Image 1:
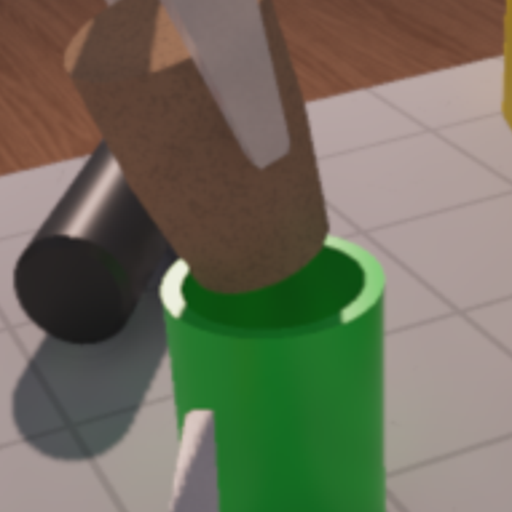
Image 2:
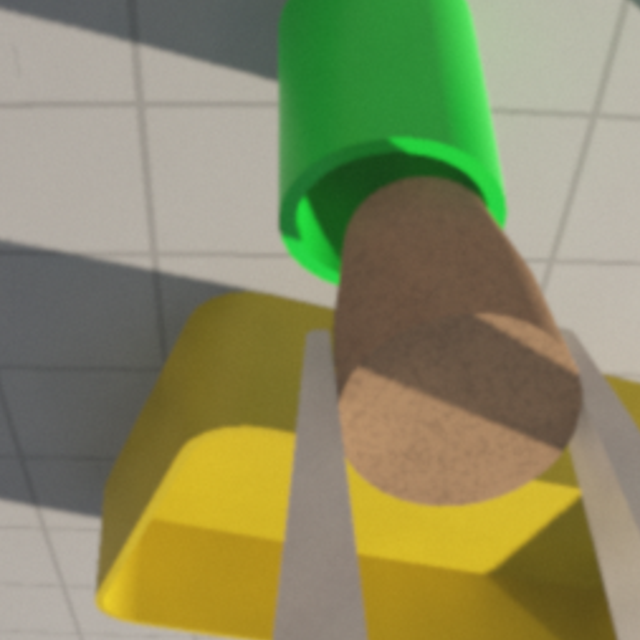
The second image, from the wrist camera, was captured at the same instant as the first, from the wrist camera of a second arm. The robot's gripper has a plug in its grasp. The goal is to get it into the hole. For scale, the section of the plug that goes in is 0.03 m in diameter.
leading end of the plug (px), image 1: (260, 246)
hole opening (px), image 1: (272, 281)
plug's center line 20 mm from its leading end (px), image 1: (216, 145)
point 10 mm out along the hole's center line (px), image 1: (269, 227)
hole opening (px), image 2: (392, 221)
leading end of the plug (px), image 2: (420, 244)
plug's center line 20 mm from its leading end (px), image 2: (437, 317)
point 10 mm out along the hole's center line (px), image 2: (397, 269)
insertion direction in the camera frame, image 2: [0.01, -0.81, 0.58]
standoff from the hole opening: 5 mm
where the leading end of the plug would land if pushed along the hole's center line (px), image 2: (417, 221)
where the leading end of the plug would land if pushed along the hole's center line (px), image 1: (261, 272)

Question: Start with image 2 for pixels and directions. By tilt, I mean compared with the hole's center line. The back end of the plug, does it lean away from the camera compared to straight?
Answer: No

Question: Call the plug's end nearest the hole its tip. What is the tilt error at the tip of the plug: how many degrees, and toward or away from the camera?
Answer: 17° away from the camera

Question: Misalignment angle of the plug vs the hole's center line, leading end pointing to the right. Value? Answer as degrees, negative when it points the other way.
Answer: -4

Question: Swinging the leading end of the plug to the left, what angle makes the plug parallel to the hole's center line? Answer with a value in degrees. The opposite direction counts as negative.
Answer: -4
